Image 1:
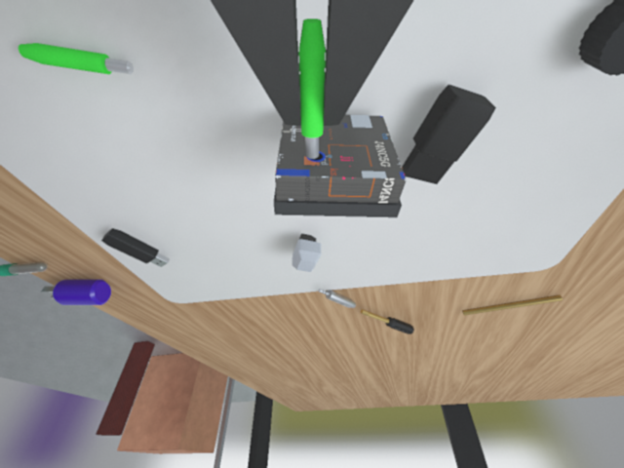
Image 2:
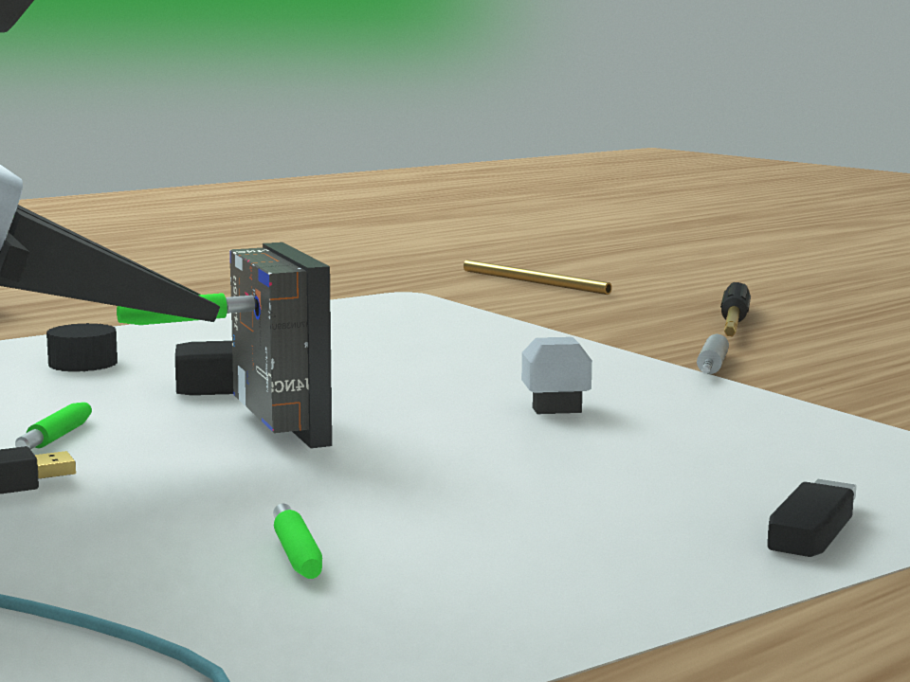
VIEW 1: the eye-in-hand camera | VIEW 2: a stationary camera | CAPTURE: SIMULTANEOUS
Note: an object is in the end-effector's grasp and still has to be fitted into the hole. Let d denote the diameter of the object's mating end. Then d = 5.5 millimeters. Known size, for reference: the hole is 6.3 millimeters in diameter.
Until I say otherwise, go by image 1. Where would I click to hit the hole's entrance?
[316, 156]
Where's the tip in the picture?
[312, 156]
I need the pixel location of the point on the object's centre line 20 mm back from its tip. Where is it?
[312, 109]
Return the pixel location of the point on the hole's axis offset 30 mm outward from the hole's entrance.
[319, 82]
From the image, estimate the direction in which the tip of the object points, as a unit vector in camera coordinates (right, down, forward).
[0.00, 0.66, 0.75]
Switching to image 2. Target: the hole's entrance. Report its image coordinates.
[257, 307]
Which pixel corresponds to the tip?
[254, 303]
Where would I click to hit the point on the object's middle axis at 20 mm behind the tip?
[197, 307]
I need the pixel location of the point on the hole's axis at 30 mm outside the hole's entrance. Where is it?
[170, 314]
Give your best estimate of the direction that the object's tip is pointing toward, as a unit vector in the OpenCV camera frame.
[0.91, -0.09, 0.40]
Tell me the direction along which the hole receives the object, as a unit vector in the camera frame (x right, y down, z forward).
[0.92, -0.08, 0.37]
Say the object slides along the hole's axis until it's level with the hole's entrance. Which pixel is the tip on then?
[258, 302]
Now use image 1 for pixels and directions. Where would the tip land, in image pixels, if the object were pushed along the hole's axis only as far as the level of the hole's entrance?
[312, 158]
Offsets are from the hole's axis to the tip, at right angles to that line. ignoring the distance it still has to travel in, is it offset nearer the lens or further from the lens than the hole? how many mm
nearer the lens, 2 mm
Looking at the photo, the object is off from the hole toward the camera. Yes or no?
Yes
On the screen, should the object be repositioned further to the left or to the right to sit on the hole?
It should be repositioned further to the right.
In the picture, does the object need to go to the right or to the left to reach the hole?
It needs to go to the right.
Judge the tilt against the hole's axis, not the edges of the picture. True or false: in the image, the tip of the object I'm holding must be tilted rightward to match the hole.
False
